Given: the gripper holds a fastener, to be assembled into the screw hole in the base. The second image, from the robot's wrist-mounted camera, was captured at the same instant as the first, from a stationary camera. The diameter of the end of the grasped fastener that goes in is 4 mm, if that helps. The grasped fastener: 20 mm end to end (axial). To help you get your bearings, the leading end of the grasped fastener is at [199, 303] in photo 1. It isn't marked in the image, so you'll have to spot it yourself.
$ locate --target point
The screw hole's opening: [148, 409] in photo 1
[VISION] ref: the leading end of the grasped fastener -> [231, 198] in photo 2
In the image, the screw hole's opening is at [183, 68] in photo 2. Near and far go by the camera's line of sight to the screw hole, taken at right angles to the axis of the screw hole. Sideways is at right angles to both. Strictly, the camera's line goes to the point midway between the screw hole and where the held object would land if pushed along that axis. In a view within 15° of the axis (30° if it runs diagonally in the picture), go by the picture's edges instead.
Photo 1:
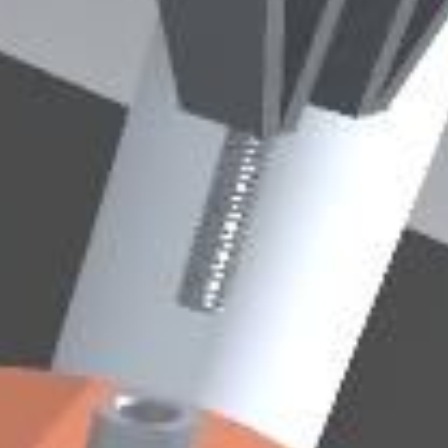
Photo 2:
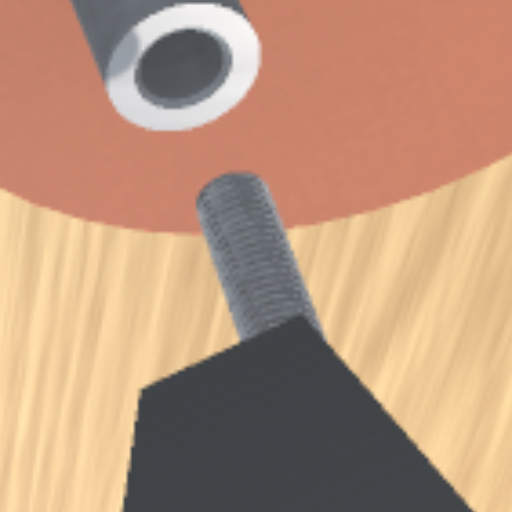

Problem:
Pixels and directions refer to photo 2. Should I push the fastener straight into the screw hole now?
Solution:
No. Tilt the fastener's tail end 2.9 degrees right and 2.0 degrees towards the camera, pivoting on its tip. Shift the fastener 2.4 mm towards the camera. Then slide it straight in.
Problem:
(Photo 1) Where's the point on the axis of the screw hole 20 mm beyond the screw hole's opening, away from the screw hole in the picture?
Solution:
[200, 180]
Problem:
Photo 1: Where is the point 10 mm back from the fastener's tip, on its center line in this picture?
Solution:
[235, 187]
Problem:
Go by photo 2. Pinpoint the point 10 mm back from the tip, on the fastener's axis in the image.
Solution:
[275, 321]
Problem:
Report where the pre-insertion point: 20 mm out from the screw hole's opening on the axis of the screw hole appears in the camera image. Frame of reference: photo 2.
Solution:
[282, 284]
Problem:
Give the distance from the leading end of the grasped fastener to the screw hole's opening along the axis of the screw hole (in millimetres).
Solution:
9.4 mm
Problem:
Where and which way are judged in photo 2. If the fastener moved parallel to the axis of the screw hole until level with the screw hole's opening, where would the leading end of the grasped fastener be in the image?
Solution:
[188, 103]
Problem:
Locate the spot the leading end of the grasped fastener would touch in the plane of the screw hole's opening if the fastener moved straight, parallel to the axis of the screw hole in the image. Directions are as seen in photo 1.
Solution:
[175, 406]
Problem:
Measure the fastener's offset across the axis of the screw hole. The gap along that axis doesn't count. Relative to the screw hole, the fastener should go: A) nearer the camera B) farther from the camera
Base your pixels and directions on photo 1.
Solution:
A
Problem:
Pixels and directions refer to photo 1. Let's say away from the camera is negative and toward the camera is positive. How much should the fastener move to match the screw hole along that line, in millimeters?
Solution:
+1.4 mm
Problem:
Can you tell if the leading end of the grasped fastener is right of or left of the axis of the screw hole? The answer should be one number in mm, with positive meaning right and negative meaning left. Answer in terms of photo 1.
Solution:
2.1
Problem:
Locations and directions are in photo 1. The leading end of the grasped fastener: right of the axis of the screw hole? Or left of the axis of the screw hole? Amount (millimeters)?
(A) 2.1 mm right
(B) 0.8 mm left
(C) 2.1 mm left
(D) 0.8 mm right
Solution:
A
